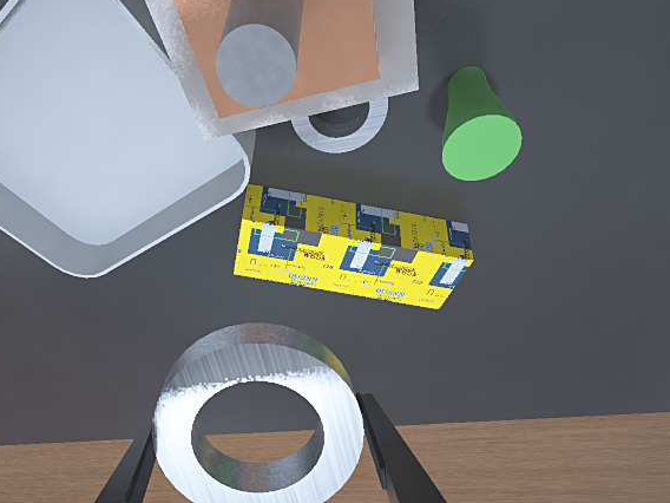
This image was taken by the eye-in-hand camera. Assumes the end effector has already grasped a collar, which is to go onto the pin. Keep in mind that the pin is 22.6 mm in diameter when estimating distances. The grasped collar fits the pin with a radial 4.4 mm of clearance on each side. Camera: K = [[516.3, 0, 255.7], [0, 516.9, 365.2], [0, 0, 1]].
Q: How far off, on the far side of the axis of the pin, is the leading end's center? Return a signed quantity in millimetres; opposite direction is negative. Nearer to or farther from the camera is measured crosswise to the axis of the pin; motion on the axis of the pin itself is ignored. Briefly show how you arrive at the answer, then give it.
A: Leading end at [258, 413], pin at [255, 68]
Gap along the axis ≈ 85.4 mm
Pushed straight on, it lands at [281, 193]
Its miss has a component of 118.2 px away from the camera
Scale that way ≈ 2.92 px/mm
Offset = 118.2 / 2.92 = 40.5 mm
Final answer: 40.5
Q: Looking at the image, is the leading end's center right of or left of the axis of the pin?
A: Right
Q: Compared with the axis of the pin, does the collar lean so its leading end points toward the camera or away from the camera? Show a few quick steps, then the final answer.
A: If it were straight, the collar would be seen about 63° from end-on
It's seen about 31° from end-on
Its rear end leans 63 - 31 = 32° toward the camera, so its leading end points away from the camera
Final answer: Away
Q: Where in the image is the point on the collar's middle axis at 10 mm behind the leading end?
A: [257, 434]
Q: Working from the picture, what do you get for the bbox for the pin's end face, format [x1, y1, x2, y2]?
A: [215, 24, 296, 107]
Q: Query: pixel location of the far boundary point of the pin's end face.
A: [251, 107]
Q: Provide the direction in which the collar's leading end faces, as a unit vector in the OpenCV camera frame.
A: [0.01, -0.44, 0.90]
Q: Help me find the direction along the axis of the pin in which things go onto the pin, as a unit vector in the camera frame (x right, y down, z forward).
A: [0.10, -0.84, 0.54]
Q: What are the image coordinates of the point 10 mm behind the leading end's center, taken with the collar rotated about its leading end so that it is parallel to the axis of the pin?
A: [254, 449]
